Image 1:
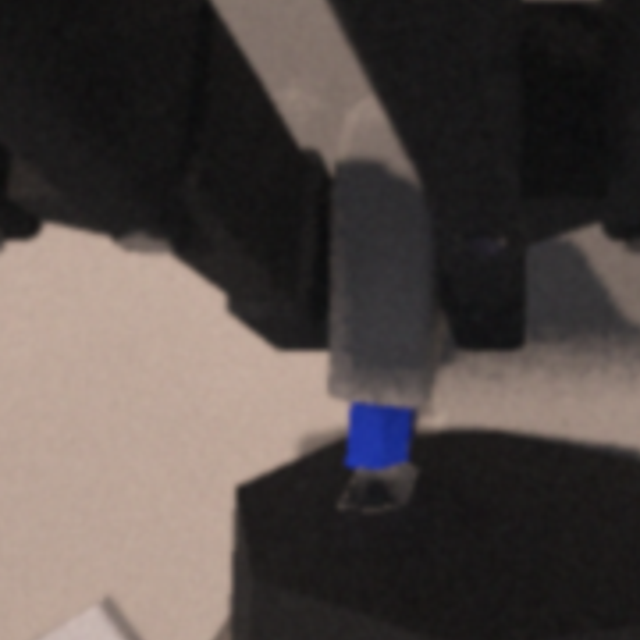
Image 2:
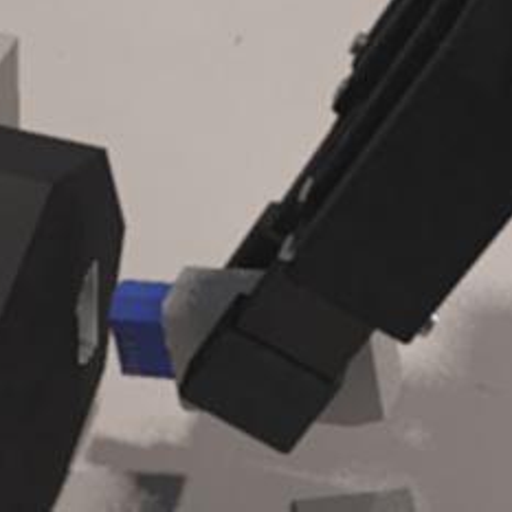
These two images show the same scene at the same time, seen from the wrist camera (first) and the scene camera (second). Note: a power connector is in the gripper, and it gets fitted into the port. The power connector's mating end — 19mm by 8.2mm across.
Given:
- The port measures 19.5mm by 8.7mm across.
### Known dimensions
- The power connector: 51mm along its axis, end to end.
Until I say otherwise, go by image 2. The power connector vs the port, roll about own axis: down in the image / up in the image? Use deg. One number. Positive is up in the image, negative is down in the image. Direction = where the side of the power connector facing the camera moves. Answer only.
0
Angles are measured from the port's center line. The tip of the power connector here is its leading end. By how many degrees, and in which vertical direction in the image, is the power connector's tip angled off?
8° down
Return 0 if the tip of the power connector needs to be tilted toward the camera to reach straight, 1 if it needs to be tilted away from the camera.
0
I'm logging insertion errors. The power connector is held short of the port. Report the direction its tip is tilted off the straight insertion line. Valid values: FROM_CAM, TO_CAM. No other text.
FROM_CAM
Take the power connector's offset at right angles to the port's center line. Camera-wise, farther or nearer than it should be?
Farther
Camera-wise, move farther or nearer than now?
Nearer
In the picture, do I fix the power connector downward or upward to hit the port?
Fix it upward in the picture.
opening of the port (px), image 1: (382, 483)
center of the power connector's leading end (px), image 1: (386, 437)
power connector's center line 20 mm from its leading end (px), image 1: (393, 319)
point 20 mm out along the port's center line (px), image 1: (390, 358)
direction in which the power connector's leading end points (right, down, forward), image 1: [-0.10, 0.93, 0.34]
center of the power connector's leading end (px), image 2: (122, 333)
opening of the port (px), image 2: (87, 318)
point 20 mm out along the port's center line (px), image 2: (189, 342)
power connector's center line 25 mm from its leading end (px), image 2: (248, 343)
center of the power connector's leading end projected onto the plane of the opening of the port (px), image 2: (87, 324)
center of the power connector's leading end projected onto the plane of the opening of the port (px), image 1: (383, 479)
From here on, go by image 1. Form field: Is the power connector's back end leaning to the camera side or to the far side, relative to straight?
The back end leans 11° to the camera side.
